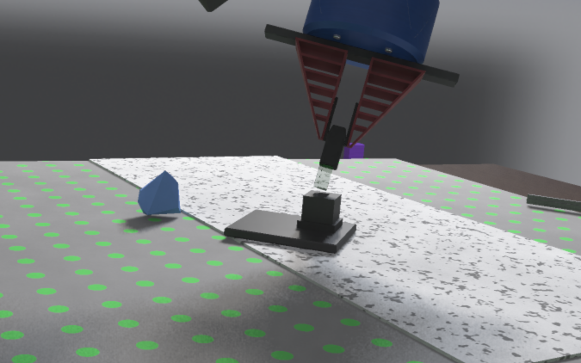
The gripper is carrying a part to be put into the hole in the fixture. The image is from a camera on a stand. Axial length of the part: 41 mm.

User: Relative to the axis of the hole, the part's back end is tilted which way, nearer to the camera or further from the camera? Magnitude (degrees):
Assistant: Further, 18 deg

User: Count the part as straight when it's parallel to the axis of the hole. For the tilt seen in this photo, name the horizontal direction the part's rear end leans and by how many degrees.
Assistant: Right, 11°

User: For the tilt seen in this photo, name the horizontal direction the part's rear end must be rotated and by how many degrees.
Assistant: Left, 11°

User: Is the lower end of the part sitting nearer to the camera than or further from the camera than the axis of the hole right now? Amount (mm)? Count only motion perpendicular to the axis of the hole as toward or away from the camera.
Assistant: Can't tell exactly from this view: probably between 2.0 mm nearer and 12.0 mm further. I'd look again from closer, or from another side.

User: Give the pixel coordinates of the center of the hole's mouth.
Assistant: (322, 194)

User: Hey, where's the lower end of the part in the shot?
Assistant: (321, 188)

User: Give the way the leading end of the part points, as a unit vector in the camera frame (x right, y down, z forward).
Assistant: [-0.29, 0.95, -0.14]

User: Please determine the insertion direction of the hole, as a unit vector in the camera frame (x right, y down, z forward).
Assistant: [-0.07, 0.99, 0.15]

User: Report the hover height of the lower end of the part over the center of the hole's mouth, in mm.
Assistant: 3.3 mm

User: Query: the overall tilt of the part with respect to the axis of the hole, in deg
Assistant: 21 deg
